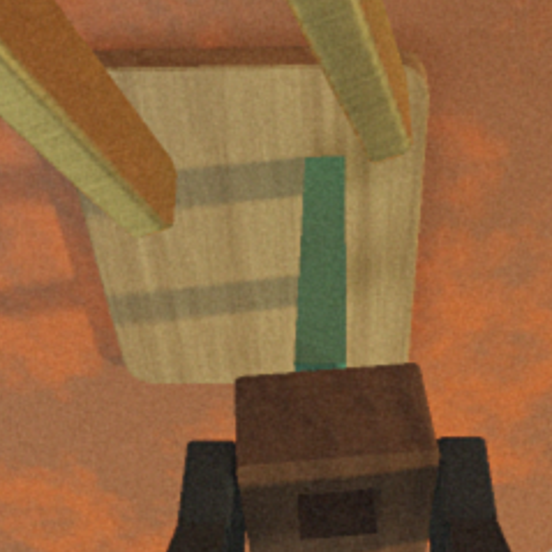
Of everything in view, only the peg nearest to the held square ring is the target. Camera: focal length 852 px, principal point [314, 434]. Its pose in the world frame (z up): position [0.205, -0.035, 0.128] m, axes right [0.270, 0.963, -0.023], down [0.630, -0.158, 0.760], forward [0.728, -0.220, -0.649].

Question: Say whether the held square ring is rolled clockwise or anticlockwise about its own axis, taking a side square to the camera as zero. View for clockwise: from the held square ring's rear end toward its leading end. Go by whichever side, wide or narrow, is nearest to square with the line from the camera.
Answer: Clockwise

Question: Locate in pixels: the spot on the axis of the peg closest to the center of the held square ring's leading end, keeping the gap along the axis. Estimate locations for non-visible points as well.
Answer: [319, 431]

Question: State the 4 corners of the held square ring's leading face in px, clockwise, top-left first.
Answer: [232, 375], [420, 360], [409, 472], [249, 485]

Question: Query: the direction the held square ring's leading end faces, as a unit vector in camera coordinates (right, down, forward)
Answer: [-0.08, -0.77, 0.63]

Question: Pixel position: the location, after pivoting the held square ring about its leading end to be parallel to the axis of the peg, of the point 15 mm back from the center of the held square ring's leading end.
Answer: [327, 501]

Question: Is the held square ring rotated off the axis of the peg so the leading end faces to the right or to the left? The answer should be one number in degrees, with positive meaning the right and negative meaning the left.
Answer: -6

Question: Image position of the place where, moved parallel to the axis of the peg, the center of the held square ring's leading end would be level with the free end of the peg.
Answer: [329, 377]

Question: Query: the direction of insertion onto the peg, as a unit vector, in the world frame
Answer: [0.00, 0.00, -1.00]

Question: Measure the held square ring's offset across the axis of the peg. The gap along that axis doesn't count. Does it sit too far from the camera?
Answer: No.

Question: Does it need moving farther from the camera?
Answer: Yes.

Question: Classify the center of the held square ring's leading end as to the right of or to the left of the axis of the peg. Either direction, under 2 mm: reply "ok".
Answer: ok

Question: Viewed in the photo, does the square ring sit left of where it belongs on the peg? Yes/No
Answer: No

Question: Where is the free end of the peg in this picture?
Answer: [320, 381]

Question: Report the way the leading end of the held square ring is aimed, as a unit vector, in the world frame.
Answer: [-0.05, -0.09, -0.99]

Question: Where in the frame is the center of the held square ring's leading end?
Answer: [328, 427]

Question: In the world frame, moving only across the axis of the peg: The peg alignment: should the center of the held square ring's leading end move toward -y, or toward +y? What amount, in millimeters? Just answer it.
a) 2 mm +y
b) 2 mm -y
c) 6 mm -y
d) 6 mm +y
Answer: b

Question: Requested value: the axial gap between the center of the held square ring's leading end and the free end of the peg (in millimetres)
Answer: 11 mm

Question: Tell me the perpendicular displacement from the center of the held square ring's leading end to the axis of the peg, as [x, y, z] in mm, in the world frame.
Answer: [0.5, -1.8, 0.0]
